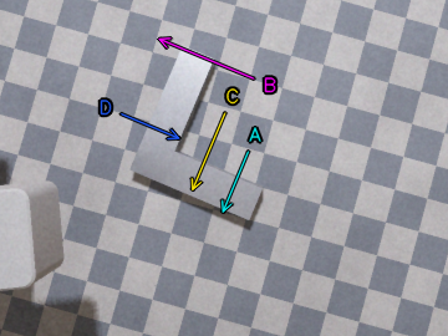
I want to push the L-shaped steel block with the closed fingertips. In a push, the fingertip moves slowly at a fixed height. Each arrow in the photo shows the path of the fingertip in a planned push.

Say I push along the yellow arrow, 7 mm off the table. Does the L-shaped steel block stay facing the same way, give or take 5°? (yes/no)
no
